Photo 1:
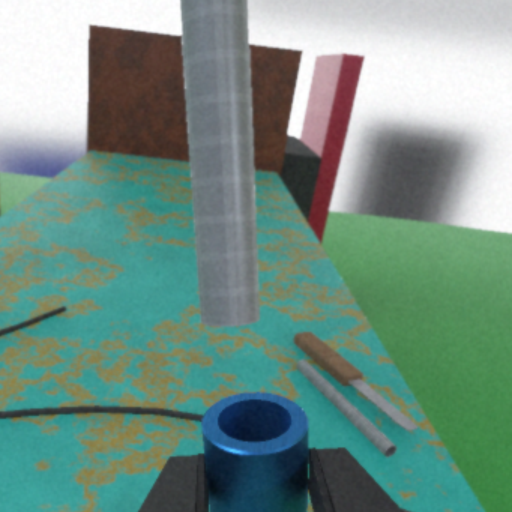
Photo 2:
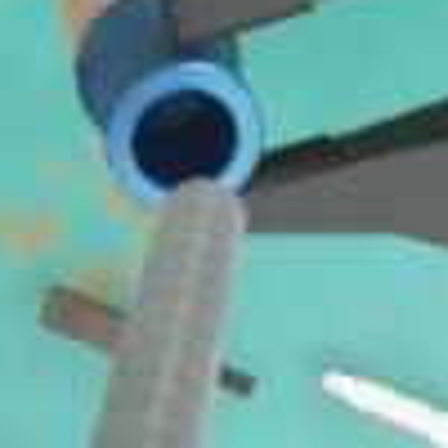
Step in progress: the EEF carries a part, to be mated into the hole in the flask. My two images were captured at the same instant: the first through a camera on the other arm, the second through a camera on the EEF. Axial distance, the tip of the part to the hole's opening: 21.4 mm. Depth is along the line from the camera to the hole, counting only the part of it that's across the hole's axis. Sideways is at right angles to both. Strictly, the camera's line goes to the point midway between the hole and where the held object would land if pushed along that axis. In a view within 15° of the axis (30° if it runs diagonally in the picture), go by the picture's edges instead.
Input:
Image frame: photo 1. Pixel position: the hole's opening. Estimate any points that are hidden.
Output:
[254, 419]
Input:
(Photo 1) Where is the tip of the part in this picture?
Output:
[230, 320]
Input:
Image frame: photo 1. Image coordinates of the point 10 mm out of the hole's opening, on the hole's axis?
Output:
[252, 375]
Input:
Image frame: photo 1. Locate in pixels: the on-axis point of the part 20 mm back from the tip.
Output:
[224, 206]
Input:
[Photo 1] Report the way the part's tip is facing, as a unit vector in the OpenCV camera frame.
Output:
[0.07, 0.97, 0.25]
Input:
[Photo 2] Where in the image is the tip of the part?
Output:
[202, 220]
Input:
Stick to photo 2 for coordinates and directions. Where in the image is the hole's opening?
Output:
[184, 141]
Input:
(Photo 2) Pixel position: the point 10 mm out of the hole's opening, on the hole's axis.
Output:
[193, 163]
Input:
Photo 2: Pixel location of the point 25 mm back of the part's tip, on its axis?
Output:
[181, 305]
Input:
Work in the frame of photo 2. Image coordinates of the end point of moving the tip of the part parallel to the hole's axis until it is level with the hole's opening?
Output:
[183, 167]
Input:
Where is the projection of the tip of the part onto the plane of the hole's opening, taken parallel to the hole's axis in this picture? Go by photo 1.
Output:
[235, 417]
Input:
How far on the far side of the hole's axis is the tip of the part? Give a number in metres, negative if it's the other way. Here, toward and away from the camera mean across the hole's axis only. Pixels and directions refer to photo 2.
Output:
0.0034
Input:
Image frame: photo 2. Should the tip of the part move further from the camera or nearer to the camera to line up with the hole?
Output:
Nearer
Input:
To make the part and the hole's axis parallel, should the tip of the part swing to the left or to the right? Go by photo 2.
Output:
Left
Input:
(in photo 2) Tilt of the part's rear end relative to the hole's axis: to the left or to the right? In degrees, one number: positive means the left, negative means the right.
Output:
12
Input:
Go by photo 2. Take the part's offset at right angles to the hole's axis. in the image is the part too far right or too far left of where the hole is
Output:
too far left
